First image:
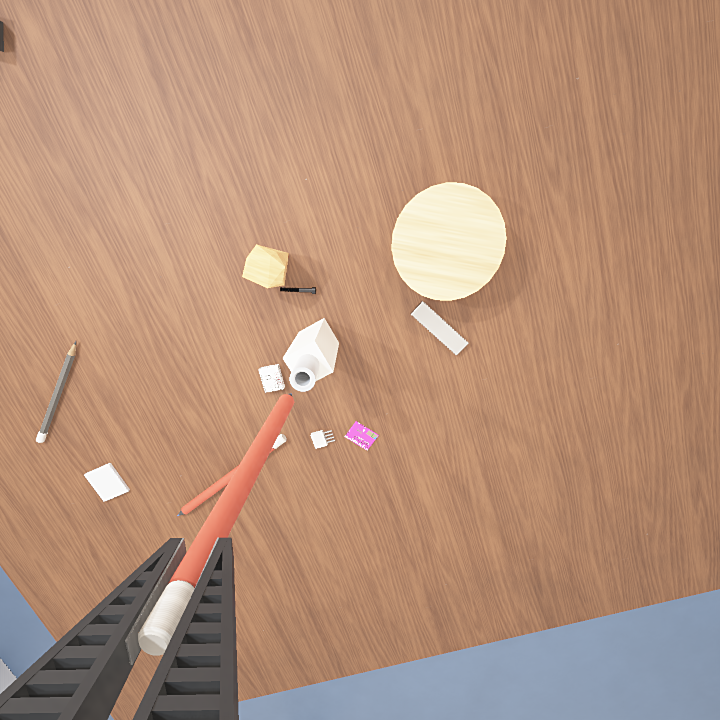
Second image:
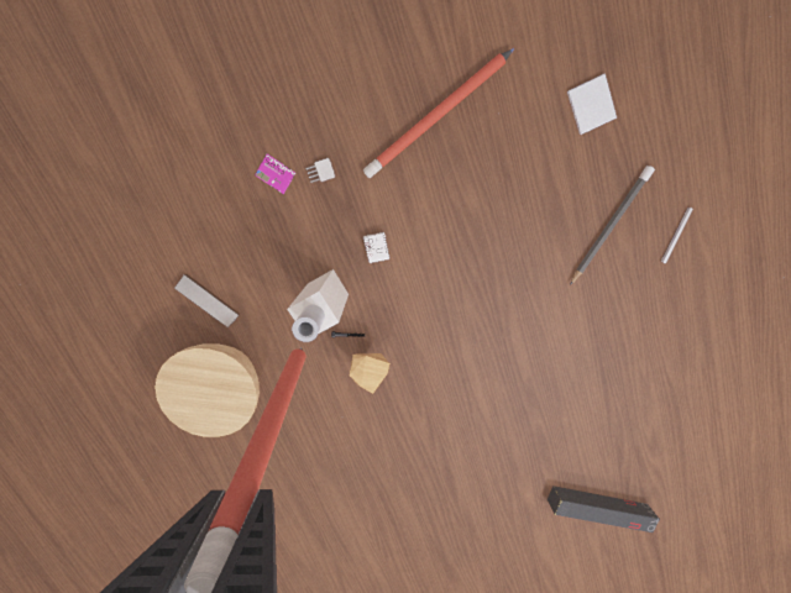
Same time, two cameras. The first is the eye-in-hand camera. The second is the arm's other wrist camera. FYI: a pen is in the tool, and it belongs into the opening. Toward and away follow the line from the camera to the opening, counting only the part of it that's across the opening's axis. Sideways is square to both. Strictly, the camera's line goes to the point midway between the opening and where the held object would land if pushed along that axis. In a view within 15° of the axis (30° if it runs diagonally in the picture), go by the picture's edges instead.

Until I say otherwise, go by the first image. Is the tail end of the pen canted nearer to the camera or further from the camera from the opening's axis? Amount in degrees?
further, 1.6°
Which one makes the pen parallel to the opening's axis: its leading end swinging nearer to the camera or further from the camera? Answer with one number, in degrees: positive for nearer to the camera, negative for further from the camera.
-1.6
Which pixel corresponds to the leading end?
(290, 393)
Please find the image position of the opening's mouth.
(302, 379)
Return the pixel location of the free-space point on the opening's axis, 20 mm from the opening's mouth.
(297, 391)
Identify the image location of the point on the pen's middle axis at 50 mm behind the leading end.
(267, 436)
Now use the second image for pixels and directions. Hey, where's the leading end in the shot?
(301, 348)
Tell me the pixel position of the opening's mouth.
(305, 329)
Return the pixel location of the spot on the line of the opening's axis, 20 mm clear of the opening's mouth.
(299, 341)
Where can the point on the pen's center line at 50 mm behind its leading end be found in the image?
(284, 389)
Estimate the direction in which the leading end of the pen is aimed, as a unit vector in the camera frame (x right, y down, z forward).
[-0.08, -0.28, 0.96]
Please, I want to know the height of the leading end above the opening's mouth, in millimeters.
27.8 mm
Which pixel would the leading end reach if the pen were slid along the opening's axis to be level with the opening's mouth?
(309, 332)
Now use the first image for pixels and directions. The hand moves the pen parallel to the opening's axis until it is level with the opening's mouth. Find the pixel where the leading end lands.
(298, 377)
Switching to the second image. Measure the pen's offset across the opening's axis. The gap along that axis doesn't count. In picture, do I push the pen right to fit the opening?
No
